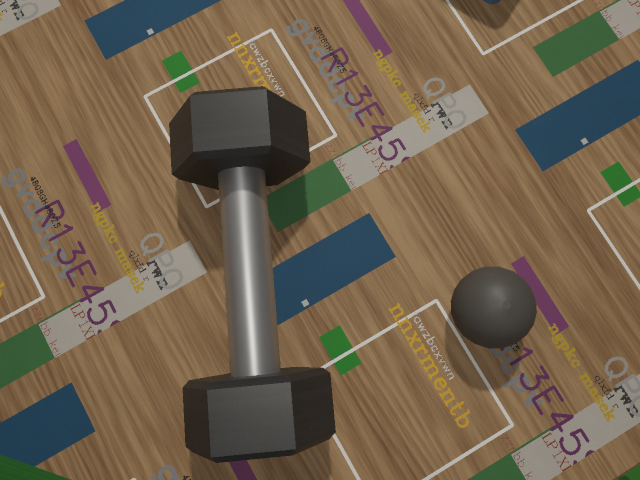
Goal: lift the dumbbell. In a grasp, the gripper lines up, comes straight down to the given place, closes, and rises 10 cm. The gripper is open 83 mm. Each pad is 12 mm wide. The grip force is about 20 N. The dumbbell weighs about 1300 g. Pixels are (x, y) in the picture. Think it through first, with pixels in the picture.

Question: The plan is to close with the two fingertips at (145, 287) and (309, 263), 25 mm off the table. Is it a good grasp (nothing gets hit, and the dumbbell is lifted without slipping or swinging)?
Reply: Way in: clear.
The fingers overlap it by 17 mm from their tips.
Width at the pads: 24 mm
Once gripped, the pads press on it head-on.
Weight: about 1300 g
Center of mass: (248, 270), 1 mm horizontally from the middle of where it's gripped
The pads can hold that.
Answer: Yes.
